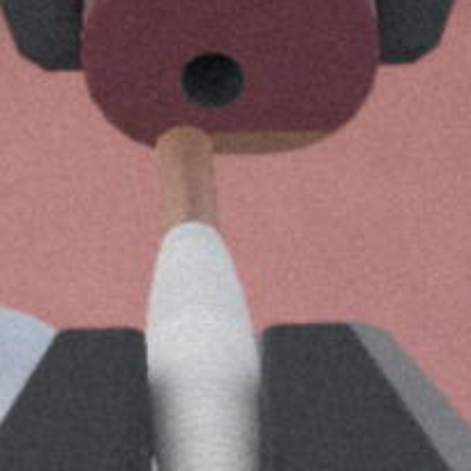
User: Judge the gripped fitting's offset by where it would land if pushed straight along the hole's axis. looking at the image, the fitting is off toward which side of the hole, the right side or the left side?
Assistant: the left side
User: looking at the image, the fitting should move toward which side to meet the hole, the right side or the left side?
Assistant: the right side
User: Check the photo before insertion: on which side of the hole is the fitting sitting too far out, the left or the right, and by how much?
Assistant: The left, 2 mm
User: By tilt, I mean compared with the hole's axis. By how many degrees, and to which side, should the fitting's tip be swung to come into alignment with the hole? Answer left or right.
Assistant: 2 degrees, right
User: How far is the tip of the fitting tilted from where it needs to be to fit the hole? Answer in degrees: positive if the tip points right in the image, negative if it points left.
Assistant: -2°
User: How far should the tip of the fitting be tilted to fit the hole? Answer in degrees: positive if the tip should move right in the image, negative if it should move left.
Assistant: +2°
